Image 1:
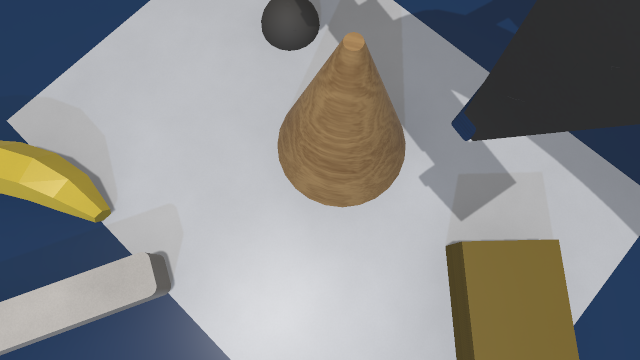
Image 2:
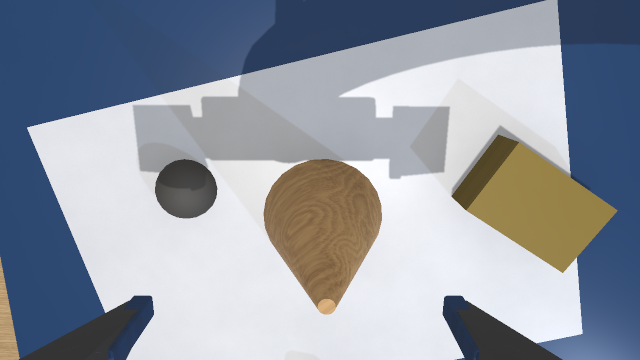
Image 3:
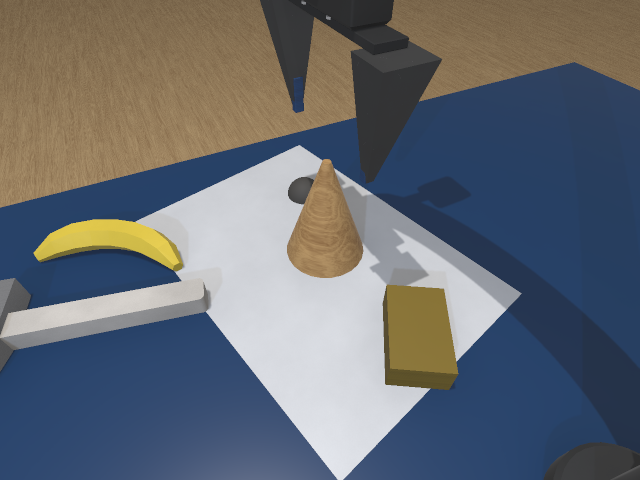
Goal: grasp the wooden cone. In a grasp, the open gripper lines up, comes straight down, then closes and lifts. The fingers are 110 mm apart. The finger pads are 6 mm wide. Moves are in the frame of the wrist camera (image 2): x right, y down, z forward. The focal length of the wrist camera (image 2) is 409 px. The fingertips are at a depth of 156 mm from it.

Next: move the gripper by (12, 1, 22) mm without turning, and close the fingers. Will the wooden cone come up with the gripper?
Yes

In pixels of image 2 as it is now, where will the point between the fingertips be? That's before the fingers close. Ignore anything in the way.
(329, 292)

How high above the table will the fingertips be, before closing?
96 mm

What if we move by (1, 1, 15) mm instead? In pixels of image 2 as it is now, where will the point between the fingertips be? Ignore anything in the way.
(304, 296)

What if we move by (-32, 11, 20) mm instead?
(226, 315)

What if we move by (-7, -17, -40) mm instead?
(266, 290)

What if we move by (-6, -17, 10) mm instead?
(284, 256)

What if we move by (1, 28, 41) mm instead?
(306, 336)

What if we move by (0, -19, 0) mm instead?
(298, 256)

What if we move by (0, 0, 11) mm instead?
(300, 297)
